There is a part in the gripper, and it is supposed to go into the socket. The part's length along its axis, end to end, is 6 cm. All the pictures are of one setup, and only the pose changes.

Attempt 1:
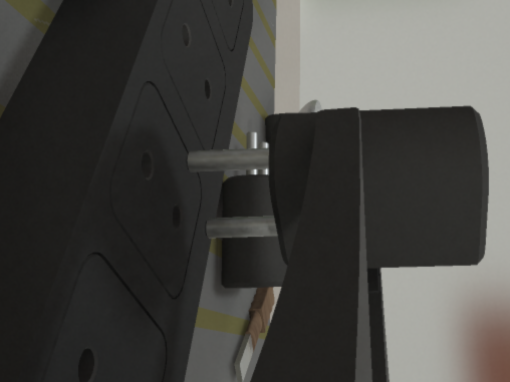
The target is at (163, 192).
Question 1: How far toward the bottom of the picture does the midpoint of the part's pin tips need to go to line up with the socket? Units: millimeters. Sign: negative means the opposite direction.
-1.3
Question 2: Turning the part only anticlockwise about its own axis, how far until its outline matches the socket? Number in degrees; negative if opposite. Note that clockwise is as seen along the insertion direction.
13
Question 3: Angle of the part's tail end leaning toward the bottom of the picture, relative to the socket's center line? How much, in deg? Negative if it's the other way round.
1
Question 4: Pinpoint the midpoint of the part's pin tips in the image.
(198, 196)
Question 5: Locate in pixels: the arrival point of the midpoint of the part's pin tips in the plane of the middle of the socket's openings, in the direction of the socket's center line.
(166, 197)
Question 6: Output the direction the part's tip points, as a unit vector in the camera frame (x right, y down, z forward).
[-1.00, 0.04, 0.06]
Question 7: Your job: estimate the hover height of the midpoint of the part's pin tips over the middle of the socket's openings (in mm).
6.9

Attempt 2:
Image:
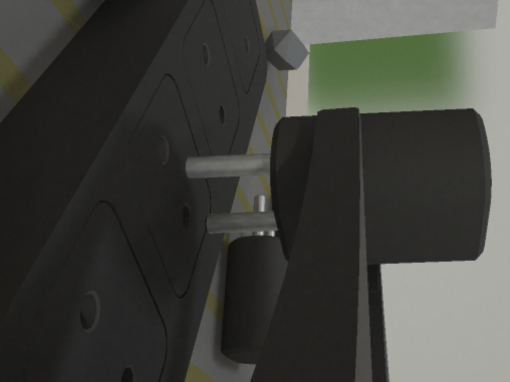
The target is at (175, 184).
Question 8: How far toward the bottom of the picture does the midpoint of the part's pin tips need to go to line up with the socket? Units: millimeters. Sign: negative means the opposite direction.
-2.9
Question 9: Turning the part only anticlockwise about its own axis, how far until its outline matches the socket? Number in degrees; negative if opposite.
-10
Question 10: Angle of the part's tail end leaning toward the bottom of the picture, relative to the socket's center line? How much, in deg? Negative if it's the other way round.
2
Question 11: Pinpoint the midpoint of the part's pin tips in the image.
(197, 197)
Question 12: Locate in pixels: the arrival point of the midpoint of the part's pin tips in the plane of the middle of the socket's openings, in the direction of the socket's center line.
(176, 198)
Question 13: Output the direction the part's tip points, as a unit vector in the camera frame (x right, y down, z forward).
[-1.00, 0.05, 0.03]
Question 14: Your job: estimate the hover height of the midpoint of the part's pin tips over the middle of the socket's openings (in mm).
4.6

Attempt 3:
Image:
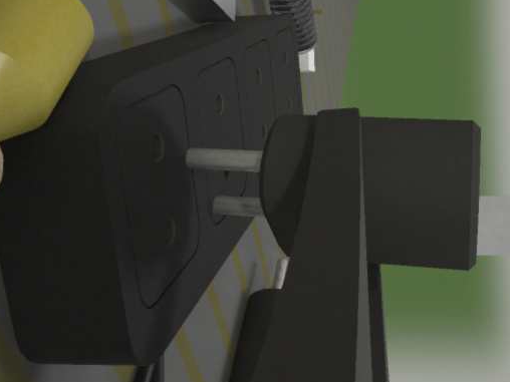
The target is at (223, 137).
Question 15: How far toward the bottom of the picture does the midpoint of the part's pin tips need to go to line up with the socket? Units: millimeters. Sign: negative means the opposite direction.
-10.9
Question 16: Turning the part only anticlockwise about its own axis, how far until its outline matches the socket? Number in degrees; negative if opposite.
-37
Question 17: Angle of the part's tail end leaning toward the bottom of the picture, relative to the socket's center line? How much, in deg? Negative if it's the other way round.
4
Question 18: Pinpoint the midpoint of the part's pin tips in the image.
(202, 182)
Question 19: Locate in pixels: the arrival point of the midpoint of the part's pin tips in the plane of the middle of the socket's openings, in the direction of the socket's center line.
(177, 182)
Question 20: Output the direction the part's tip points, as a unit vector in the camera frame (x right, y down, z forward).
[-0.98, -0.03, 0.18]
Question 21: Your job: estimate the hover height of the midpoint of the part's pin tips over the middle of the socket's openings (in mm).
5.8

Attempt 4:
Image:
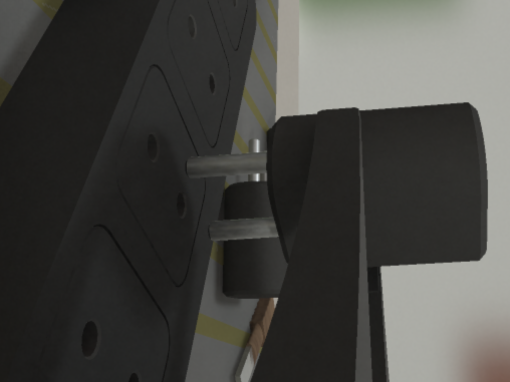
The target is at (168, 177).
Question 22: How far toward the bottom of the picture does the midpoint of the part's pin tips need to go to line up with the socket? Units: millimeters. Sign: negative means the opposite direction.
-5.5
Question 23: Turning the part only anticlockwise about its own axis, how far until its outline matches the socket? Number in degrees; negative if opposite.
8
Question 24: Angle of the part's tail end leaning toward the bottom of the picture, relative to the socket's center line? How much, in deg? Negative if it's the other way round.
0
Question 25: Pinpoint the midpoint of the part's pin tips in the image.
(199, 200)
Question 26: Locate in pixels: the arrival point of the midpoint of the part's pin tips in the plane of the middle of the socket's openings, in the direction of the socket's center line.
(175, 202)
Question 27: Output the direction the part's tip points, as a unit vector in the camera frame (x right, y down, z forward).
[-0.99, 0.08, 0.08]
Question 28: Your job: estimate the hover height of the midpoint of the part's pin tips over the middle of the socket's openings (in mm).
5.3

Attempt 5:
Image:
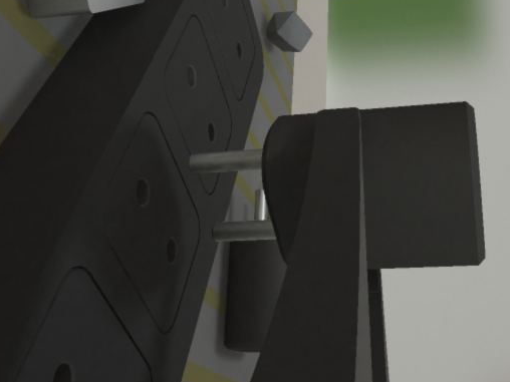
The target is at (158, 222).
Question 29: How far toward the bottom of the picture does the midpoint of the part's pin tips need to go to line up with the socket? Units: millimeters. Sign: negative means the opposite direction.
4.5
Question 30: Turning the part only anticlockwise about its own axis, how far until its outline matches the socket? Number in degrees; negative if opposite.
9
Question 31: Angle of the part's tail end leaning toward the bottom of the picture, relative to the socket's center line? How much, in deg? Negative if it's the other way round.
0
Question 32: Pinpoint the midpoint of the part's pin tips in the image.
(203, 198)
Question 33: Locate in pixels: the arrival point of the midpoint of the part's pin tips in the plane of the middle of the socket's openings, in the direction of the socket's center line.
(165, 201)
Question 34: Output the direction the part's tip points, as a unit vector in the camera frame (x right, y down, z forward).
[-0.98, 0.08, 0.17]
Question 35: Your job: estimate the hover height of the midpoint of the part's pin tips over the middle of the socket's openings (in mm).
8.7

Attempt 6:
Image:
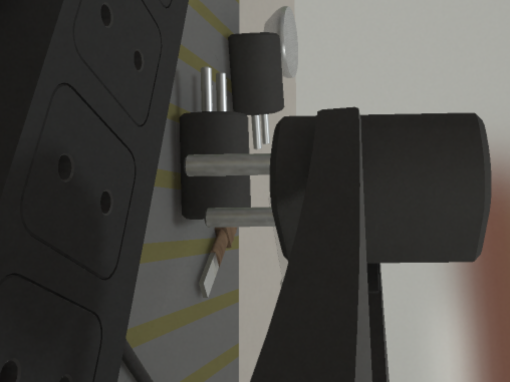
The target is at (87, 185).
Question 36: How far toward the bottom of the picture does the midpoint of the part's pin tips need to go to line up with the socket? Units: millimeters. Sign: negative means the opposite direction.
-2.4
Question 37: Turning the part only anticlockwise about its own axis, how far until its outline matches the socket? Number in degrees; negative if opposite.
12
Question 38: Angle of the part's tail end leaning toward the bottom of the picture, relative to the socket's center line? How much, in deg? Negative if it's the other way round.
1
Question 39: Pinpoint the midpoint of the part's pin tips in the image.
(196, 192)
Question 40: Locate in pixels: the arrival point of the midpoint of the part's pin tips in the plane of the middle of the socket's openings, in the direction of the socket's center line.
(83, 197)
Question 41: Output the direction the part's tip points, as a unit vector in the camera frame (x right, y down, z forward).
[-1.00, 0.02, 0.04]
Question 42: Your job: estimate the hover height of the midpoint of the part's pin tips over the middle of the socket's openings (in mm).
25.5

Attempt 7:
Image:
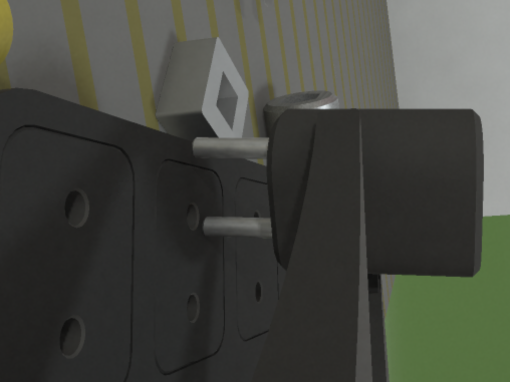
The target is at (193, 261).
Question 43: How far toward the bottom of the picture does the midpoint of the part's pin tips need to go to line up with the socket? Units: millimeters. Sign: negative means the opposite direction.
15.5
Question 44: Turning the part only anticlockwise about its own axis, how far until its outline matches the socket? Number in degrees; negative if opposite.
-30
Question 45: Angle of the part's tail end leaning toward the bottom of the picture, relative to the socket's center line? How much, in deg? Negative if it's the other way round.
5
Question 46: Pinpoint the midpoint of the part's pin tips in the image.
(199, 187)
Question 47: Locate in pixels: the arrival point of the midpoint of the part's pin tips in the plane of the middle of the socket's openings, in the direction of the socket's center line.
(193, 188)
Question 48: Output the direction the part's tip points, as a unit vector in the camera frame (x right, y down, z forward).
[-0.99, 0.00, 0.12]
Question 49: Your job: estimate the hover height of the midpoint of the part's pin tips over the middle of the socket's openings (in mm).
1.4

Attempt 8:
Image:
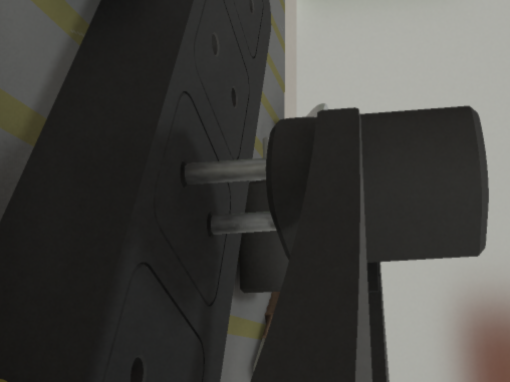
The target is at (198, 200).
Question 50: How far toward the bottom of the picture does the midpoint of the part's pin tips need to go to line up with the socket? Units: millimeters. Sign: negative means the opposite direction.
0.0
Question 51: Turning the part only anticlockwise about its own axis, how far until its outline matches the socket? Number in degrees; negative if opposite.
0
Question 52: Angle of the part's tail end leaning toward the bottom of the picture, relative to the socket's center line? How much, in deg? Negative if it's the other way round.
0
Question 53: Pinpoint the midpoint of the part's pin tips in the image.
(199, 200)
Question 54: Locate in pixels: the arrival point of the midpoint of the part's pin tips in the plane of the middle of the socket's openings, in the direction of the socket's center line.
(198, 200)
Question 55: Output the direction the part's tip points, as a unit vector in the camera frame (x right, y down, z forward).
[-0.99, 0.08, 0.08]
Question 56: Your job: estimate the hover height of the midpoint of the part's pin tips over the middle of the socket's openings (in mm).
0.2
